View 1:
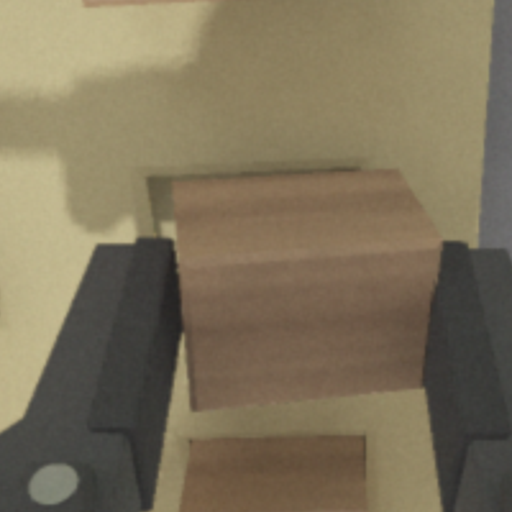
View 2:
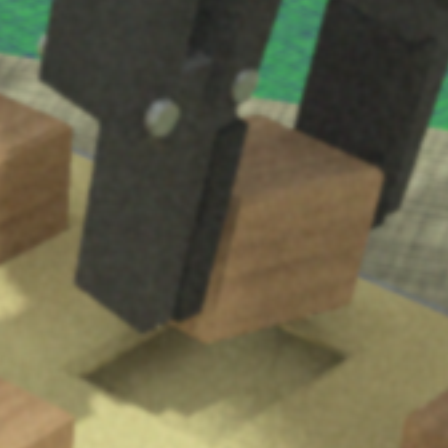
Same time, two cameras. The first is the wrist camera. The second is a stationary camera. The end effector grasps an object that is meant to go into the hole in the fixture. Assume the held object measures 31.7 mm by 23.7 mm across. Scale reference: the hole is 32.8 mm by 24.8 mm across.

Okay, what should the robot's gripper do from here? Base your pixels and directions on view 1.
Swing the object's back end 11° left, pivoting on its leading end. Twist it 4° counterclockwise, as seen from its back end. Shift the object 4.1 mm left and 4.7 mm to the far side. Then push it straight in.
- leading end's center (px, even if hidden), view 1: (285, 245)
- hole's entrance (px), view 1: (258, 246)
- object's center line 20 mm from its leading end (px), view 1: (310, 323)
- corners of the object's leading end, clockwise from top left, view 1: (178, 185), (389, 171), (379, 298), (188, 314)
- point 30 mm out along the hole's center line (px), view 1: (243, 363)
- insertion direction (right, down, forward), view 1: [0.03, -0.52, 0.85]
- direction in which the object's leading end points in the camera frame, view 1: [-0.16, -0.52, 0.84]
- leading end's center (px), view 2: (218, 295)
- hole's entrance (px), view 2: (215, 359)
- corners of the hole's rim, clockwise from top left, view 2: (75, 370), (218, 288), (353, 349), (211, 437)
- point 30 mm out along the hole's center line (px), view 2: (231, 175)
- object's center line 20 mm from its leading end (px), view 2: (247, 166)
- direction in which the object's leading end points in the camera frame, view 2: [-0.15, 0.89, 0.43]
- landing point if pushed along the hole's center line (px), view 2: (214, 337)
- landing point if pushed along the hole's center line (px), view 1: (287, 222)

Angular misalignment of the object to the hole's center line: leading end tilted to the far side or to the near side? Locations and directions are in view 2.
near side
